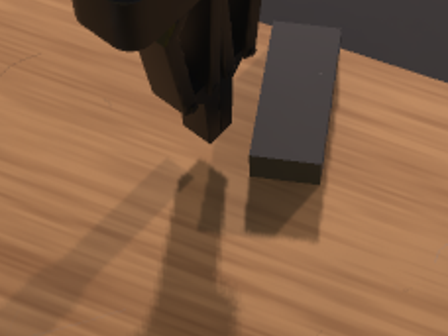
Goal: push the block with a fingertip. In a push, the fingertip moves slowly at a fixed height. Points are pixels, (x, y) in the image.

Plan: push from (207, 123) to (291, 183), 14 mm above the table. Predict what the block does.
It slides, and turns counterclockwise by about 30° (seen from above).
